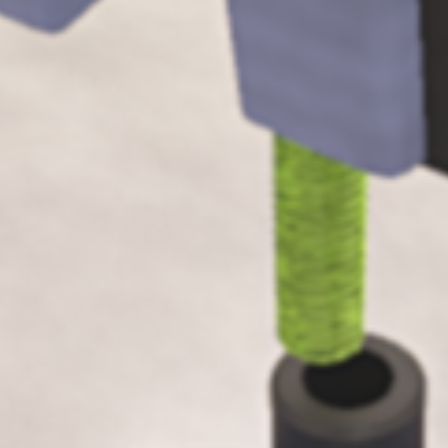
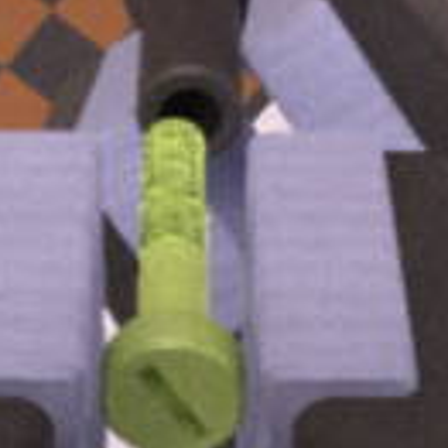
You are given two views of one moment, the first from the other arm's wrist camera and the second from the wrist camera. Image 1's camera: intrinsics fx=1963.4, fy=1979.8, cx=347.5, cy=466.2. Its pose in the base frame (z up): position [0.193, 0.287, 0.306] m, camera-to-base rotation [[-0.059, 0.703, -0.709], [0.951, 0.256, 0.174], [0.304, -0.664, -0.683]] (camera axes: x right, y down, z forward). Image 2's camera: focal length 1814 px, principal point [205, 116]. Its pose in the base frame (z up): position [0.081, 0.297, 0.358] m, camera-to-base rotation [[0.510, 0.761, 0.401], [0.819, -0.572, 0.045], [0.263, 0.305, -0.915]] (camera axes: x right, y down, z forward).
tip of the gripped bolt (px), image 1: [320, 333]
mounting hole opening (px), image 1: [348, 377]
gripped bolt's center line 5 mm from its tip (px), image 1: [320, 242]
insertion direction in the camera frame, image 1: [0.00, 0.70, 0.71]
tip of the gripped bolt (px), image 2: [174, 145]
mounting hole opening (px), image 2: [190, 116]
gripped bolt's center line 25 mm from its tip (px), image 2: [173, 374]
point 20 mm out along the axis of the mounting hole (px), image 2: [189, 287]
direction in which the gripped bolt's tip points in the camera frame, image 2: [-0.01, -0.46, 0.89]
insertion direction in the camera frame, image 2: [-0.01, -0.47, 0.88]
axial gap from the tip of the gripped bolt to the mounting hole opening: 2.6 mm
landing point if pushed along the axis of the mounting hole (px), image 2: [174, 125]
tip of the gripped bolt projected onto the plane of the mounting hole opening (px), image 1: [320, 377]
